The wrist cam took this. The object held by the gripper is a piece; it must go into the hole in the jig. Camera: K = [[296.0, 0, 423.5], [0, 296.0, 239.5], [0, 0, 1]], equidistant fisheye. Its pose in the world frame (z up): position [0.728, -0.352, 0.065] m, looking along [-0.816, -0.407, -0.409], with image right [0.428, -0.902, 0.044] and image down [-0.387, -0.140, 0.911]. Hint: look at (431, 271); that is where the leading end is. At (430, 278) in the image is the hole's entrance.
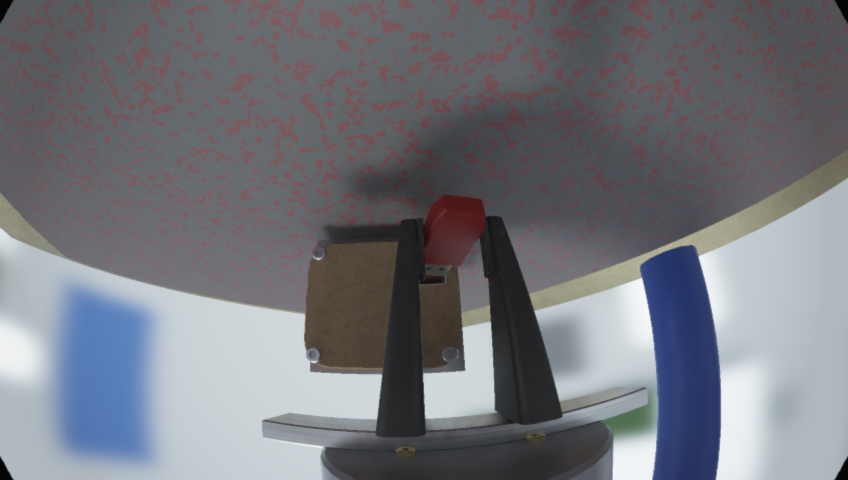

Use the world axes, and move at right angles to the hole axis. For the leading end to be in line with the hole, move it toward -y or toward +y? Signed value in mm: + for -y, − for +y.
0
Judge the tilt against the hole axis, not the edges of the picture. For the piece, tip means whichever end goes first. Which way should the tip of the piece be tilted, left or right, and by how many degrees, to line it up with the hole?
Right, 12 degrees
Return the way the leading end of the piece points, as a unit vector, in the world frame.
[-0.96, -0.20, 0.19]
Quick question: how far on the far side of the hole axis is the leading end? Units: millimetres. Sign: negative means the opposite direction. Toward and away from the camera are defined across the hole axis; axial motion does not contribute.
+1
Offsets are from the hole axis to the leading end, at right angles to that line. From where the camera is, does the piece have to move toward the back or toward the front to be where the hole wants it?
front
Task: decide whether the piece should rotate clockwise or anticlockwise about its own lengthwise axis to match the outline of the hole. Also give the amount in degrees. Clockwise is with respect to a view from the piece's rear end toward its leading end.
0 deg
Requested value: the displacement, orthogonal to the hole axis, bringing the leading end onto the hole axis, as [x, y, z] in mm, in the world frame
[0.0, 0.0, 0.9]
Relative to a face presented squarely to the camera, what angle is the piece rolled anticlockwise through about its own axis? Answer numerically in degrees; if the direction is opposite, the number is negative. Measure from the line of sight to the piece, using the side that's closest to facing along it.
+28
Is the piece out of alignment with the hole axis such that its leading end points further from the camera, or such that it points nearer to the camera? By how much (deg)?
13 deg nearer
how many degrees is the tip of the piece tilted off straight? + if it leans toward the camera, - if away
+13°
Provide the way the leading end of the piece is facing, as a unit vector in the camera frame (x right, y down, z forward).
[-0.23, 0.57, 0.79]
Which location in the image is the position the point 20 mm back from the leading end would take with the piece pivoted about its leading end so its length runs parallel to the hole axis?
(432, 253)
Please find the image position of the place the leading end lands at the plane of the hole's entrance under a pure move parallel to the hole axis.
(430, 276)
